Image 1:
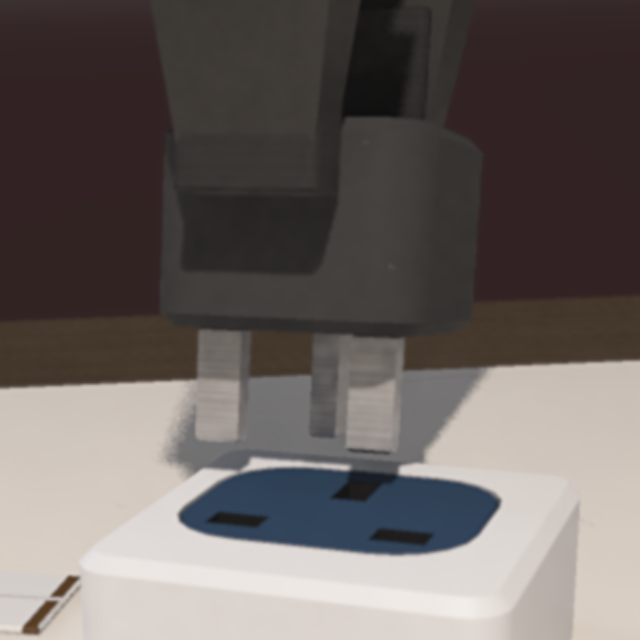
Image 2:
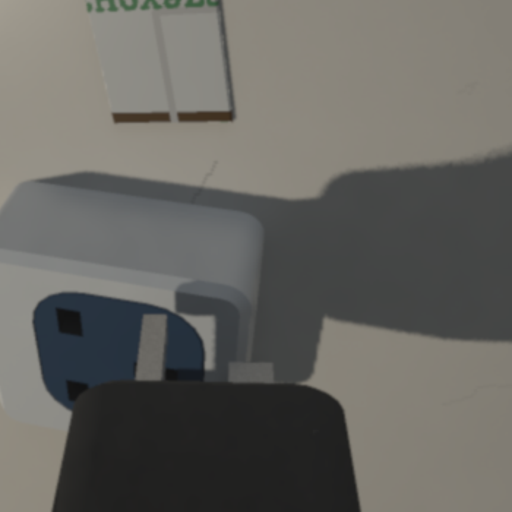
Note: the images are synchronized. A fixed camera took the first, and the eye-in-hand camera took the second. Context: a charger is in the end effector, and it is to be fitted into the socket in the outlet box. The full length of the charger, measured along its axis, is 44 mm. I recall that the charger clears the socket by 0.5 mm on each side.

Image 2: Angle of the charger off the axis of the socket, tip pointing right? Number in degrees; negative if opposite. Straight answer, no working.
-9
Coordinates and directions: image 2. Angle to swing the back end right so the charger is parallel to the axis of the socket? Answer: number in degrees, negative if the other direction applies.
-9
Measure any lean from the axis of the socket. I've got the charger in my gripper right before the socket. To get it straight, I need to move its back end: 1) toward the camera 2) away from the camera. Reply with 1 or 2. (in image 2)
2
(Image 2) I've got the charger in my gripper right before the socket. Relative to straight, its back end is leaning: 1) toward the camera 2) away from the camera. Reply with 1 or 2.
1
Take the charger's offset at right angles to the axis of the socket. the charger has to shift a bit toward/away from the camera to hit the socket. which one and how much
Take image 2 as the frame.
away, 13 mm
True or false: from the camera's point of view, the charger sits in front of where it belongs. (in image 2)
True
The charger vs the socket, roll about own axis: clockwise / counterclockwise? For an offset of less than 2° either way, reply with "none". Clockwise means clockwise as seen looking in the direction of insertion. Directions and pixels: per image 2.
none
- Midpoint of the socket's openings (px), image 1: (340, 506)
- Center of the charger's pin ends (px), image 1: (314, 440)
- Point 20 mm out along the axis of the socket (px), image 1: (341, 358)
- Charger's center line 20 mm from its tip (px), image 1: (321, 300)
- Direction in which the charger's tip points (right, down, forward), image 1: [-0.03, 0.98, 0.17]
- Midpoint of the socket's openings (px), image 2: (119, 367)
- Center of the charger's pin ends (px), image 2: (209, 366)
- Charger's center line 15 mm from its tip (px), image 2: (207, 440)
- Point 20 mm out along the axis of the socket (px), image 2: (86, 458)
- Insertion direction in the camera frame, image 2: [0.19, -0.57, 0.80]
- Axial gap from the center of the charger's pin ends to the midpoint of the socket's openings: 4 mm
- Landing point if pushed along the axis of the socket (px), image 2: (212, 351)
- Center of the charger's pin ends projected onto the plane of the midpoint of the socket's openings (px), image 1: (314, 463)
